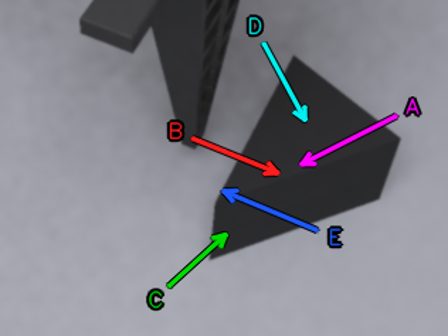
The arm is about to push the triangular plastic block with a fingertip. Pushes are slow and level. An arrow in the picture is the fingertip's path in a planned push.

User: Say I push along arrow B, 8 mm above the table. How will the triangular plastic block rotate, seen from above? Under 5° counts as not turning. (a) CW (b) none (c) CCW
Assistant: b
